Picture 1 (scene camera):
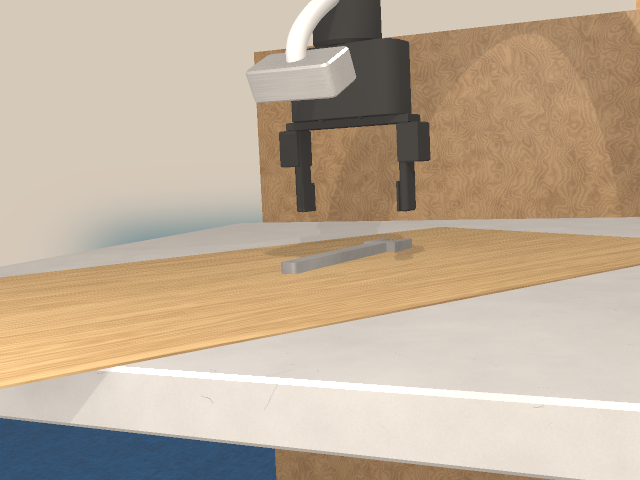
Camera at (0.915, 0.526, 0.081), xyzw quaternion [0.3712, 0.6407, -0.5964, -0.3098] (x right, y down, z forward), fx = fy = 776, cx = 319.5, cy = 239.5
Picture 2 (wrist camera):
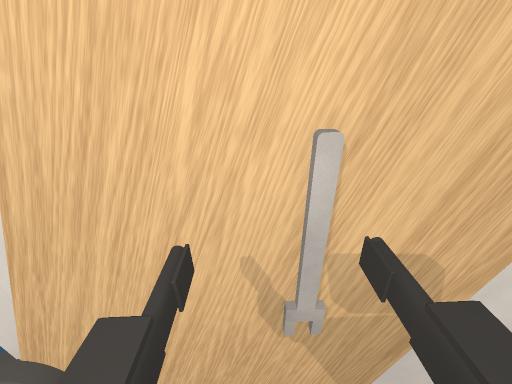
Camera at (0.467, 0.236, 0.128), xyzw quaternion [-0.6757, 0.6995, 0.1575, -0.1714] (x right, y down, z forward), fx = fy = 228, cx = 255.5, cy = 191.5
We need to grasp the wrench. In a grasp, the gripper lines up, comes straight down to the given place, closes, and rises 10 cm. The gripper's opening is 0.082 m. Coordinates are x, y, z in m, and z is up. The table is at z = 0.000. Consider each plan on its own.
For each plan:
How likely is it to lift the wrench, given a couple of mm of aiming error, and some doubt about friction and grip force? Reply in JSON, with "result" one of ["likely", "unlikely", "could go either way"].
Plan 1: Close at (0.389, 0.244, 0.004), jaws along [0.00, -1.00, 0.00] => {"result": "unlikely"}
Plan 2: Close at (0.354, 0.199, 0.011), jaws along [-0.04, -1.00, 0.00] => {"result": "unlikely"}
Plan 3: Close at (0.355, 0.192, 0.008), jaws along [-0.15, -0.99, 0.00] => {"result": "could go either way"}
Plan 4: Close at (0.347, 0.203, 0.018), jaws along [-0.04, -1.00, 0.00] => {"result": "unlikely"}
